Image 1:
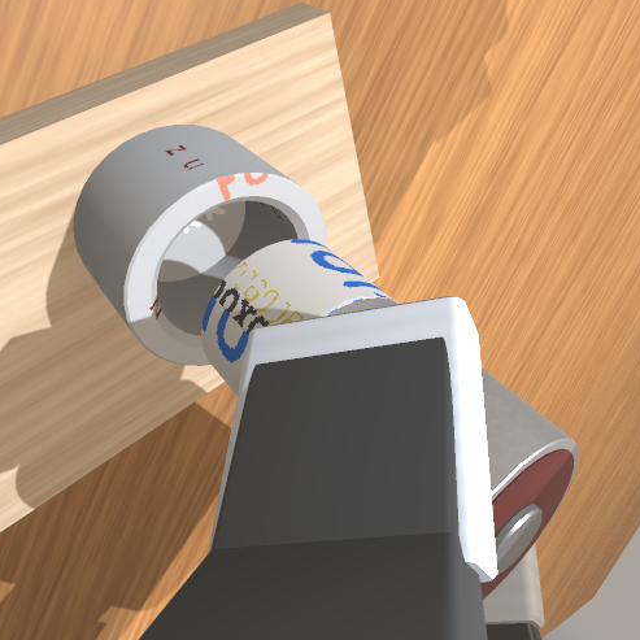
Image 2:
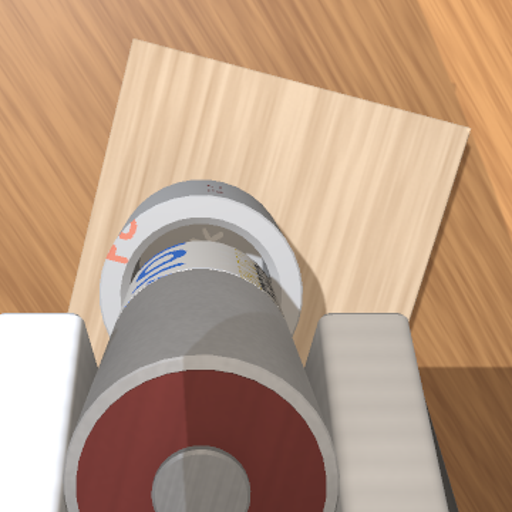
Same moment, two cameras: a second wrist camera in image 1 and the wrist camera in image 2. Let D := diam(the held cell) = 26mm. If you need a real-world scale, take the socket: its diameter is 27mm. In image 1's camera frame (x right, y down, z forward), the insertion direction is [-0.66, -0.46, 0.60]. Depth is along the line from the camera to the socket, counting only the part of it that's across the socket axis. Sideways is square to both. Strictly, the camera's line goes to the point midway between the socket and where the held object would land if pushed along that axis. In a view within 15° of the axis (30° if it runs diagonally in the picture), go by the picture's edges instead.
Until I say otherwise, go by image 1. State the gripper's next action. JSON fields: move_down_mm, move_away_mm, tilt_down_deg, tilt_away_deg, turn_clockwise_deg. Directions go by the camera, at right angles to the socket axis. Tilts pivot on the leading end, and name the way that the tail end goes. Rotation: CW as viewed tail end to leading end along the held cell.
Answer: {"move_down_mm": 0.4, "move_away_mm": -0.1, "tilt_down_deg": 0, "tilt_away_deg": 0, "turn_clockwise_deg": 0}
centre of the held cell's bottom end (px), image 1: [276, 309]
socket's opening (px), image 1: [237, 275]
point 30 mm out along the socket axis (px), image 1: [338, 373]
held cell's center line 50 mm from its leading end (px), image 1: [508, 535]
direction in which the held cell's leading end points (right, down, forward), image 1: [-0.66, -0.45, 0.60]
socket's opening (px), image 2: [200, 296]
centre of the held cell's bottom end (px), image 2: [201, 315]
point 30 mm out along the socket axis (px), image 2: [200, 359]
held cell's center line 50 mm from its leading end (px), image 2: [201, 489]
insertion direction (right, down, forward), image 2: [0.00, -0.15, 0.99]
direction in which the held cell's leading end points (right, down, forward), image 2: [0.00, -0.15, 0.99]
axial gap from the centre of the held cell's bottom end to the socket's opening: 12 mm
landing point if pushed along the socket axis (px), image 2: [201, 294]
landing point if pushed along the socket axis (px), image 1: [239, 273]
